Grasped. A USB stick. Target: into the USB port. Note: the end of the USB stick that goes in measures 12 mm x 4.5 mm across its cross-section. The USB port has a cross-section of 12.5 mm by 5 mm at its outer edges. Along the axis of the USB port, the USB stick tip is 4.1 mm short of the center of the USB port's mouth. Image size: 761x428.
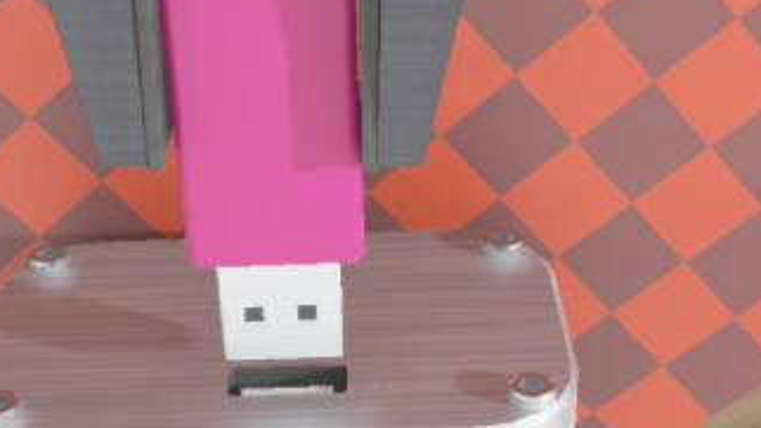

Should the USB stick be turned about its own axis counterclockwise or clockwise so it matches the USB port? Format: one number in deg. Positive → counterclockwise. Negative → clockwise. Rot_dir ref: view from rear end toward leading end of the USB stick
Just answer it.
0.0
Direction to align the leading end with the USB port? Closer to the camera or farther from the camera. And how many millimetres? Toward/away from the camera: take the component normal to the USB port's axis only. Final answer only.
Closer, 0.2 mm
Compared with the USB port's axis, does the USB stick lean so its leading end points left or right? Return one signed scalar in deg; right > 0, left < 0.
0.0
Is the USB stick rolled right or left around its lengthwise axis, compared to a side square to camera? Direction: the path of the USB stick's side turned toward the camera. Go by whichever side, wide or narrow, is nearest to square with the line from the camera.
Left
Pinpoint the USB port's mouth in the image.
[287, 380]
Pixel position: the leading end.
[284, 347]
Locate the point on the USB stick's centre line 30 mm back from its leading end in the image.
[264, 78]
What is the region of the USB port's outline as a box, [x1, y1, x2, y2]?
[226, 364, 347, 396]
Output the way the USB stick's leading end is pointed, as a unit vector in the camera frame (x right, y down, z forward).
[0.04, 0.84, 0.54]
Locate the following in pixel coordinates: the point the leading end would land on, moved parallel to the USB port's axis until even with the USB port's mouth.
[287, 379]
